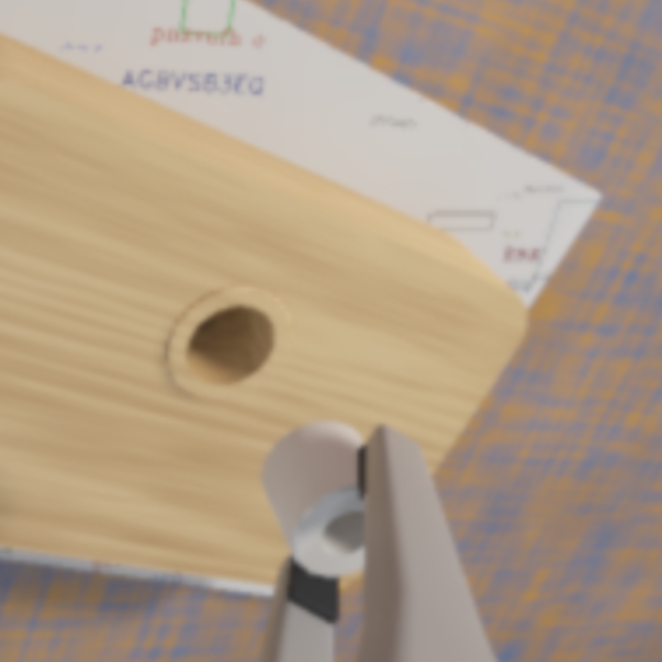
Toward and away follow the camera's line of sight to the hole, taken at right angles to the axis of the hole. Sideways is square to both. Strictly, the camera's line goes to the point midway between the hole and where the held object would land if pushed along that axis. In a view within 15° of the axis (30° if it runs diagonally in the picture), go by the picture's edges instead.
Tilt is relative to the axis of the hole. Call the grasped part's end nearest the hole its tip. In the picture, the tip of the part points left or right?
right
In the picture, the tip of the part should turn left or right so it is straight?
left
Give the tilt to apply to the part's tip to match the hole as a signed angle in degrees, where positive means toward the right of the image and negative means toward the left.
-4°
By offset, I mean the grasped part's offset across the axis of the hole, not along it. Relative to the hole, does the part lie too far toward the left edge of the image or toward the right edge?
It lies too far toward the right edge.
